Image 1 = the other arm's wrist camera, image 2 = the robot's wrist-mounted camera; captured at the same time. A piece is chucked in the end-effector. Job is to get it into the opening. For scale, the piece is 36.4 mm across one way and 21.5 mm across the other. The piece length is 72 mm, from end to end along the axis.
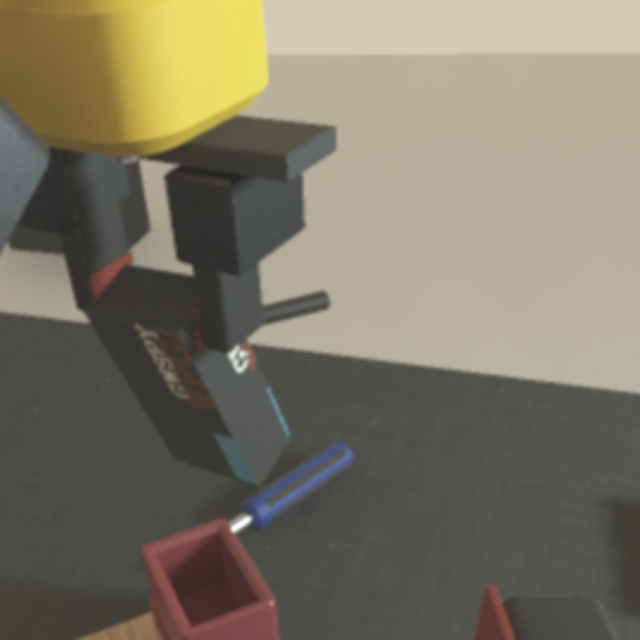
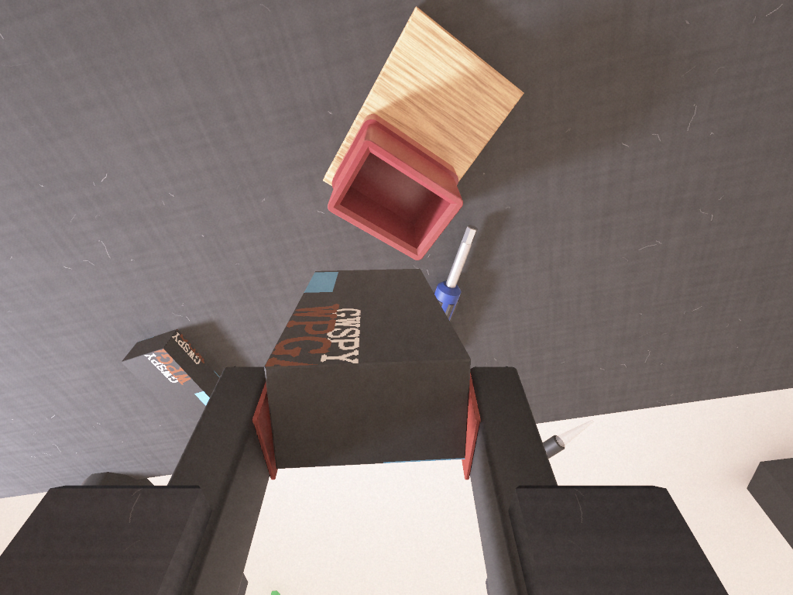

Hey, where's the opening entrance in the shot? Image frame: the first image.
(205, 572)
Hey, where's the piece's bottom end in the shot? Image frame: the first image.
(232, 450)
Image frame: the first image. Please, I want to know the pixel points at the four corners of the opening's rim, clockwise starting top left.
(154, 549), (218, 527), (259, 597), (190, 623)
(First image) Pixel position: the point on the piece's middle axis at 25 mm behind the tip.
(207, 403)
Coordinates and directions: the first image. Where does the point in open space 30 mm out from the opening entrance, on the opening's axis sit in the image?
(194, 514)
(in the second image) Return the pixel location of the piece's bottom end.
(369, 298)
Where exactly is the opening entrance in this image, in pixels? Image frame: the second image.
(395, 205)
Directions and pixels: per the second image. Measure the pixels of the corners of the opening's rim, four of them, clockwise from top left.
(370, 153), (451, 205), (416, 250), (339, 206)
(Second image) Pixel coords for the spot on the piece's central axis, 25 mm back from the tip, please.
(369, 324)
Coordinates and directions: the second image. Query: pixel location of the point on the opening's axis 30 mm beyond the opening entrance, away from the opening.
(395, 235)
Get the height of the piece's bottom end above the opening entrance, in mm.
53.3 mm
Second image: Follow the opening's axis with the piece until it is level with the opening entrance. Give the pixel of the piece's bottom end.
(374, 233)
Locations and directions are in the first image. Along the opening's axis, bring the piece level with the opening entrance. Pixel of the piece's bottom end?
(246, 559)
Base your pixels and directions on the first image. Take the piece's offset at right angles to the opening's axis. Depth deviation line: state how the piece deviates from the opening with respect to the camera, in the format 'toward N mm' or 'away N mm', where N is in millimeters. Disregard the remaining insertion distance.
away 3.8 mm
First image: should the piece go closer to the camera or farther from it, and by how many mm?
closer to the camera, 3.8 mm
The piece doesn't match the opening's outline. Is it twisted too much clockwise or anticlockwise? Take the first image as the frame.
anticlockwise
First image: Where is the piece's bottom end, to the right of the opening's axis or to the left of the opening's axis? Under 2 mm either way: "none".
right
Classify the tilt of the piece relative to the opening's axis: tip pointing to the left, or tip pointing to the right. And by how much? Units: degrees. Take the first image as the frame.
right, 14°
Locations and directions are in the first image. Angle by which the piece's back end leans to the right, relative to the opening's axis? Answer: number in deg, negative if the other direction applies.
-14
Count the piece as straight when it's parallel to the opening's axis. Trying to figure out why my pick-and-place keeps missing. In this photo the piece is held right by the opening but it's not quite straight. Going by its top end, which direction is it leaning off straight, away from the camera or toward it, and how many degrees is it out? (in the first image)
Toward the camera, 11°
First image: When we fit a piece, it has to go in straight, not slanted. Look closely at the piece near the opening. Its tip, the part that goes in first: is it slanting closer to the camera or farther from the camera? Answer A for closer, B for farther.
B
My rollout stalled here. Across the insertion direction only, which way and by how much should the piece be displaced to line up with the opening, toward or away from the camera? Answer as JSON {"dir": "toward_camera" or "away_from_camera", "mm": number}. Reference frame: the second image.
{"dir": "toward_camera", "mm": 14.2}
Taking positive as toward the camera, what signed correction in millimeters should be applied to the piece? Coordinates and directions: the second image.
+14.2 mm
